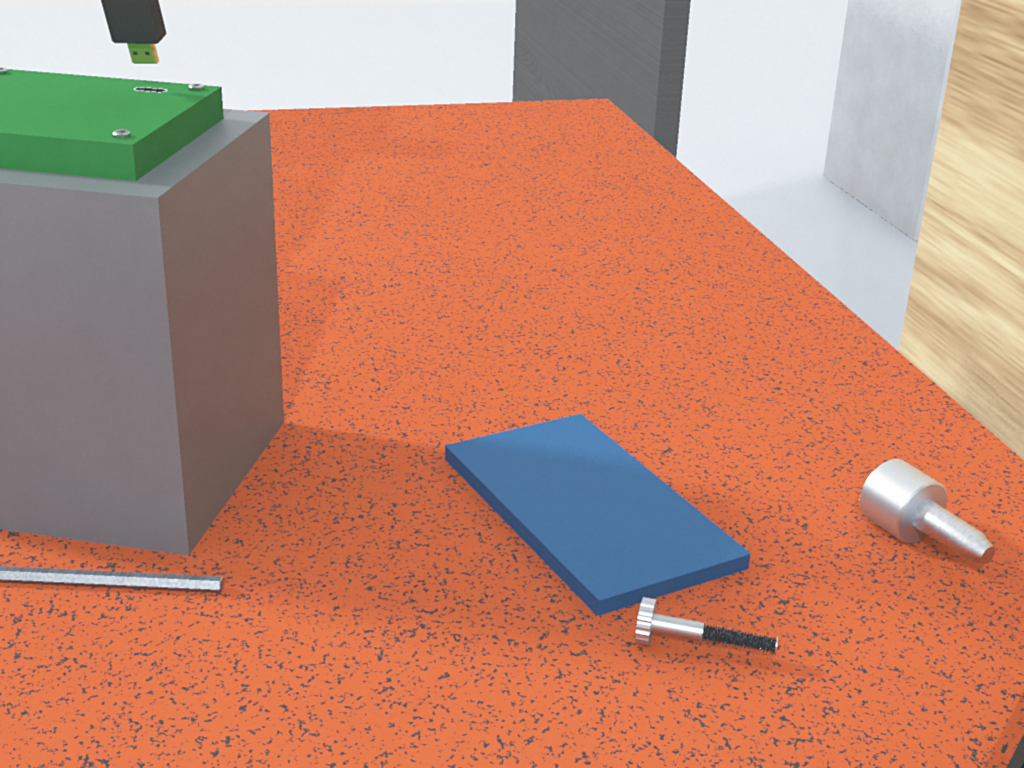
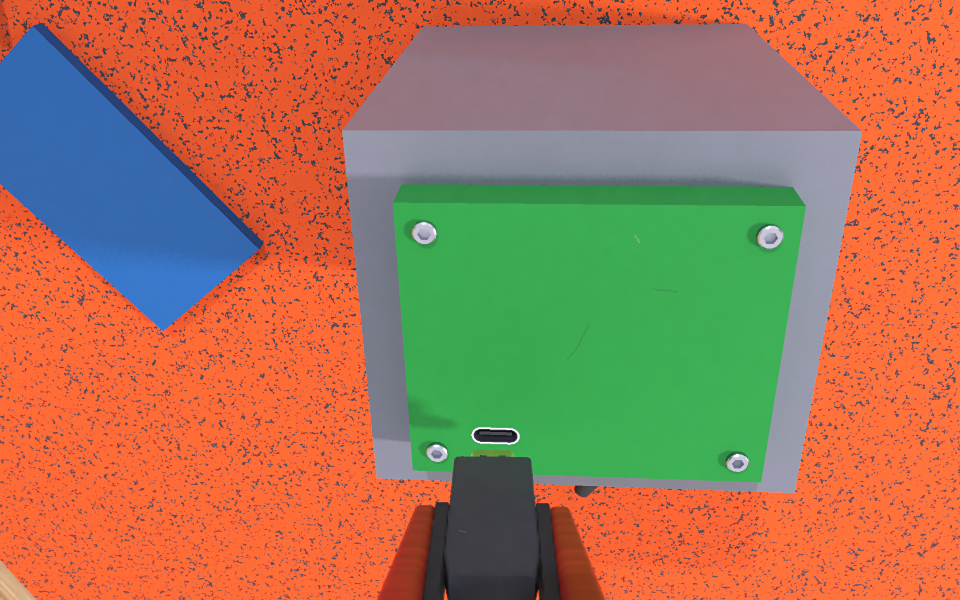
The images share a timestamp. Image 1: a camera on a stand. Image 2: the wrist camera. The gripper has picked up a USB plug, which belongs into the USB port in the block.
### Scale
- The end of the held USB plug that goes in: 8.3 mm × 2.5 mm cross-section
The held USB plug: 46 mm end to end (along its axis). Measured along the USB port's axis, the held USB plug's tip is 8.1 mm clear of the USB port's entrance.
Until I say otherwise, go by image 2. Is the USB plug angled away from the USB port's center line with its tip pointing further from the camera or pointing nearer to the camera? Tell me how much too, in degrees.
further, 13°
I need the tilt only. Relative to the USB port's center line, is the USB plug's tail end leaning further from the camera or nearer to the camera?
nearer
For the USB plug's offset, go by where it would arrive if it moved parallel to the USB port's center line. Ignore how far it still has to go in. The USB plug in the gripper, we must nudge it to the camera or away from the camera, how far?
Away from the camera, 1.4 mm.
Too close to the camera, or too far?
Too close.
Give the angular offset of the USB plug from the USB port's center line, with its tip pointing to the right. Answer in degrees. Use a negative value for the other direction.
-3
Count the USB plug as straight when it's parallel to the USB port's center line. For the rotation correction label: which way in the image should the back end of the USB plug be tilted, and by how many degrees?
Left, 3°
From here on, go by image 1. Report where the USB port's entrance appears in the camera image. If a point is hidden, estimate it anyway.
[150, 89]
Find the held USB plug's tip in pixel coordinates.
[145, 62]
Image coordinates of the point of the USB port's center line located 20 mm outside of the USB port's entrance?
[144, 18]
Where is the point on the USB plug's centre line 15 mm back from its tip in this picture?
[132, 11]
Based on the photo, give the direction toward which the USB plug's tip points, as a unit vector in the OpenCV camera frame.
[0.08, 0.78, 0.62]
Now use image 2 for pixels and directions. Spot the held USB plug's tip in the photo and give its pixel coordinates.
[492, 455]
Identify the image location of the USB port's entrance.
[495, 435]
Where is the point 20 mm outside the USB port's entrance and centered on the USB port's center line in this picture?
[488, 501]
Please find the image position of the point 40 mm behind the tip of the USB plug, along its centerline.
[491, 570]
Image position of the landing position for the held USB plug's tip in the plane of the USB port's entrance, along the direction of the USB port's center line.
[495, 430]
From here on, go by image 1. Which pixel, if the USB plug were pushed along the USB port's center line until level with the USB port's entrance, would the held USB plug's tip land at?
[148, 91]
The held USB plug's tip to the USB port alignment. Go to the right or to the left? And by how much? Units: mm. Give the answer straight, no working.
right, 0.6 mm
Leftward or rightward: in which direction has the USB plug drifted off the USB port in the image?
Leftward
